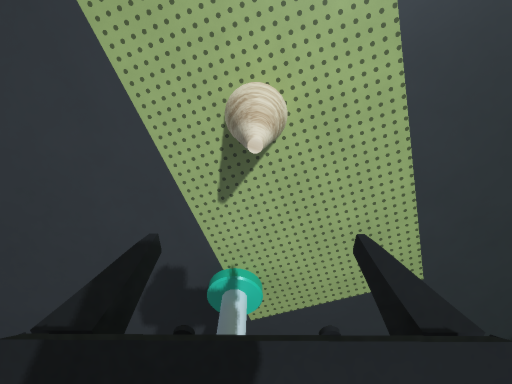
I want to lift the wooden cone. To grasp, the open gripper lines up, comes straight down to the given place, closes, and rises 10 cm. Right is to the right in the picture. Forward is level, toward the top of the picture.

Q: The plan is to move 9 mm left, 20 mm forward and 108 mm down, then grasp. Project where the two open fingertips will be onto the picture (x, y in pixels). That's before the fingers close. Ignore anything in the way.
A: (190, 136) and (301, 136)

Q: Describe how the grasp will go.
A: It's held firmly, and lifts cleanly.

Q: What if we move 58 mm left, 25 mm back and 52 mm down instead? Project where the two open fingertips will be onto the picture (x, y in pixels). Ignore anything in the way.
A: (106, 223) and (235, 224)

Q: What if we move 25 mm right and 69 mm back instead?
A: (225, 340) and (378, 341)

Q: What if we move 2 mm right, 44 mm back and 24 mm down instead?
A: (187, 276) and (331, 276)

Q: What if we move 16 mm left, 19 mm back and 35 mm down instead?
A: (158, 230) and (303, 231)

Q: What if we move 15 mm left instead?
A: (126, 242) and (320, 242)

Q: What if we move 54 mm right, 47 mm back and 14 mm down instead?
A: (274, 292) and (426, 293)

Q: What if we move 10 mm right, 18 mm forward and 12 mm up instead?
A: (168, 223) and (399, 224)
